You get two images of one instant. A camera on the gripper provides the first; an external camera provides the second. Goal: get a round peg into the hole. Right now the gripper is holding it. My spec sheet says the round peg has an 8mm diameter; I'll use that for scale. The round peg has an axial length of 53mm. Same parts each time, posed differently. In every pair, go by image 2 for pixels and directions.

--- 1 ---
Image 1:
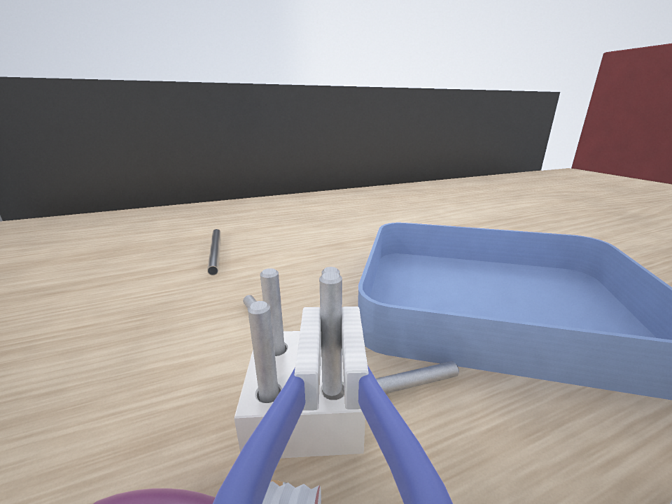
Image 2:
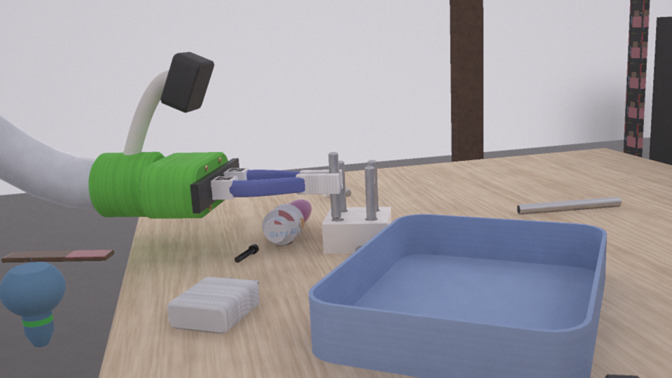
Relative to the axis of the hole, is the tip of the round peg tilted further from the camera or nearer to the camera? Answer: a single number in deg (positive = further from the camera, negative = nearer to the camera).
0.0
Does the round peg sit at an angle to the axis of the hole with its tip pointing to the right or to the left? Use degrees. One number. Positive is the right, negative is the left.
0.0
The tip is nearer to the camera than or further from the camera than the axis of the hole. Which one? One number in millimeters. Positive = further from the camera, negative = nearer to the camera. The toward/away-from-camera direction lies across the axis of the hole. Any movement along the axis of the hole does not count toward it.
1
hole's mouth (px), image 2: (338, 219)
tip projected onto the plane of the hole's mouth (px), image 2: (336, 219)
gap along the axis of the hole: 1 mm

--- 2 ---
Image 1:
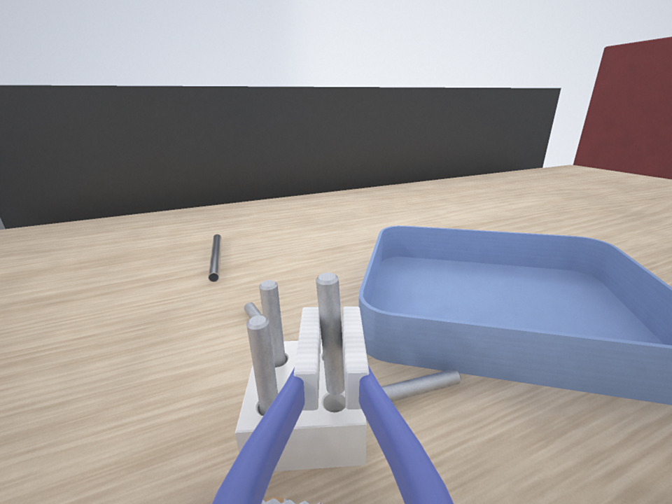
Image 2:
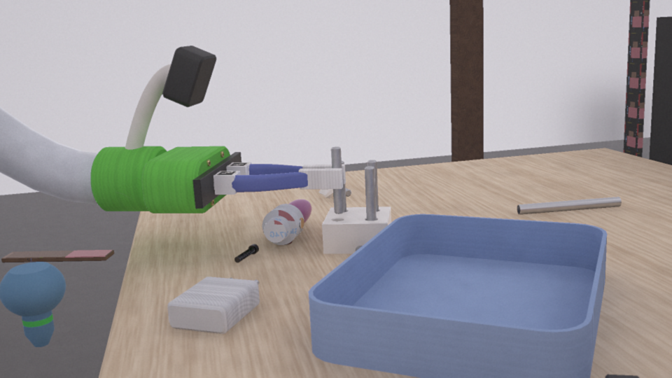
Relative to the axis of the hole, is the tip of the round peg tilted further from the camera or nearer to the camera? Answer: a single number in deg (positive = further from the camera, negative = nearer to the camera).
-2.2
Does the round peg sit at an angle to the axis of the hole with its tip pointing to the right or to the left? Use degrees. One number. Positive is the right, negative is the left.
0.2
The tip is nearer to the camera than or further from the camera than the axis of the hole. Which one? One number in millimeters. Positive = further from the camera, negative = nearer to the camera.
-1
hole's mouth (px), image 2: (338, 219)
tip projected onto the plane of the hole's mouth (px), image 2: (339, 219)
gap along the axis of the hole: 5 mm
